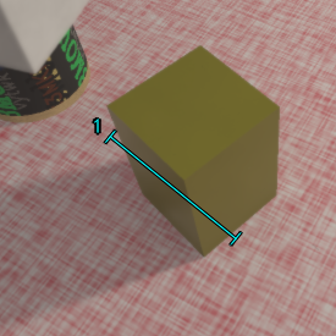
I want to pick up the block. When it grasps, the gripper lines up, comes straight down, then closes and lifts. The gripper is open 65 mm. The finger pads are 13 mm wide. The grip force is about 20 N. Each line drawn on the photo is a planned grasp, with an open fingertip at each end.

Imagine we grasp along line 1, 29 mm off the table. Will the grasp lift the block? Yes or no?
Yes
